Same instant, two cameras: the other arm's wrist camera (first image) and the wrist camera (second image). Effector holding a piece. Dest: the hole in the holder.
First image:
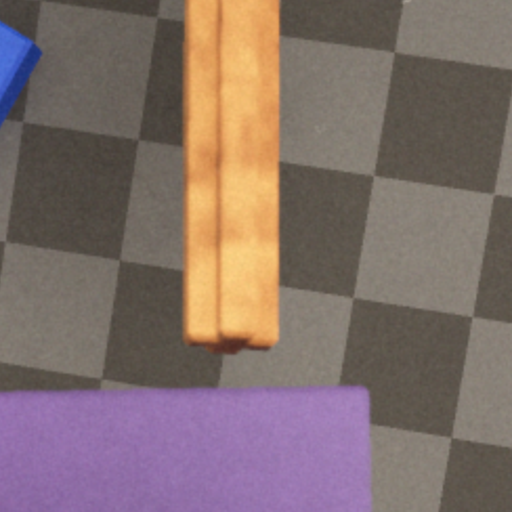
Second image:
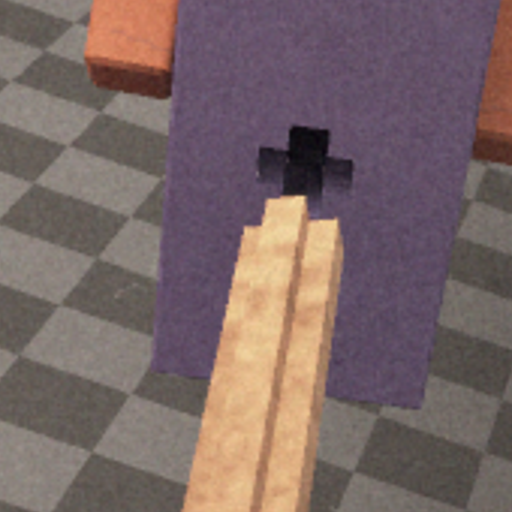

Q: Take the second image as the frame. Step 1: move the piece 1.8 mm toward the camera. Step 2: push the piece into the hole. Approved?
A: No. Turn the piece 16 deg clockwise, as seen from its rear end. Then make that move, and slide it straight in.
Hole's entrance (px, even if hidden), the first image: (229, 435)
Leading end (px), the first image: (230, 345)
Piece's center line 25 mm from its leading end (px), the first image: (231, 36)
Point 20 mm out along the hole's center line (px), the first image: (222, 181)
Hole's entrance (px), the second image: (304, 171)
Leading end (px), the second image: (294, 237)
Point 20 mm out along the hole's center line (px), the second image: (288, 301)
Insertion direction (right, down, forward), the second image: [0.02, -0.66, 0.75]
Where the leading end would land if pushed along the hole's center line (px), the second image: (300, 192)
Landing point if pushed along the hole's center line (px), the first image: (232, 437)

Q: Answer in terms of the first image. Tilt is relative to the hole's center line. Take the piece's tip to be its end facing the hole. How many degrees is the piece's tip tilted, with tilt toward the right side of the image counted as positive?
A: -2°

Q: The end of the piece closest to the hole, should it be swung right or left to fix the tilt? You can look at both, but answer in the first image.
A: It should be swung right.

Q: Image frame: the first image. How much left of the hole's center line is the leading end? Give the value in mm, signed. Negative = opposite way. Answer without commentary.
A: -0.3

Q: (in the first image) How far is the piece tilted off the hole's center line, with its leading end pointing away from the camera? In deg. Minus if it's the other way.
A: -1
